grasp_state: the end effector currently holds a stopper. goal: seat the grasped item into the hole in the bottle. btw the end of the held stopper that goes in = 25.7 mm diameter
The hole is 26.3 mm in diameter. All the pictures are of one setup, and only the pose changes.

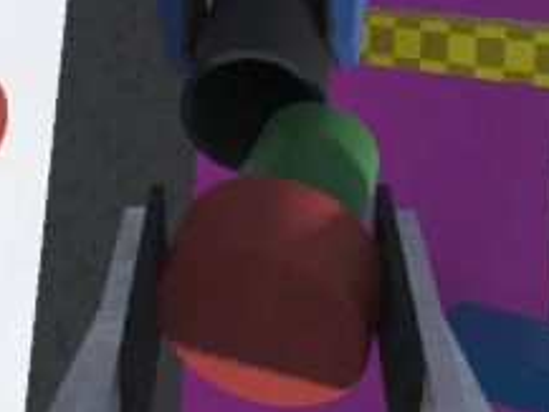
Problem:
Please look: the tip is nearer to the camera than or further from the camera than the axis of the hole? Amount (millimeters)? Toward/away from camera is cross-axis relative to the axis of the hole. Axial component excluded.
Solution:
0.8 mm further

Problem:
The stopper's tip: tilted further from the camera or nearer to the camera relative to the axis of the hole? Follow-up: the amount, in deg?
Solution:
5 degrees nearer

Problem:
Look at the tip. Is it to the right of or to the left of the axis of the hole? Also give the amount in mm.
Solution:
14.2 mm right

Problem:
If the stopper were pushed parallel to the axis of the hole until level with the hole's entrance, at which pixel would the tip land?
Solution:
(321, 127)

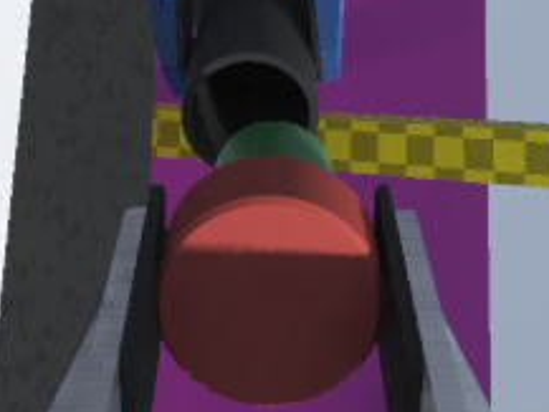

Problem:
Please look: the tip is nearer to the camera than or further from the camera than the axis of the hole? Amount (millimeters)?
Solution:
2.3 mm further

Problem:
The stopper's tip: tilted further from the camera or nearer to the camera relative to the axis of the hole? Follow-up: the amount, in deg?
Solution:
5 degrees further

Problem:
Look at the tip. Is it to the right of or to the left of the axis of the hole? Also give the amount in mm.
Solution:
5.3 mm right

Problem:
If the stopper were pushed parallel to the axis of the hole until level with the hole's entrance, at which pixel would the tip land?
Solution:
(274, 126)
